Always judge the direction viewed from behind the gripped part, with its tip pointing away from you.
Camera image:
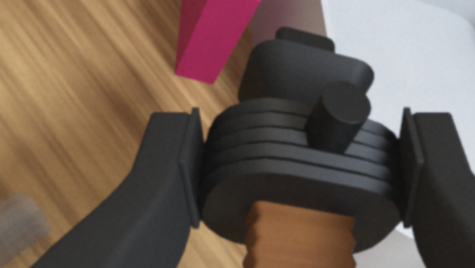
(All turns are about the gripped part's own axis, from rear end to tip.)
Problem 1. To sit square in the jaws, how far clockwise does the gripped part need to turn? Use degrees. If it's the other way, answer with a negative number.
-17
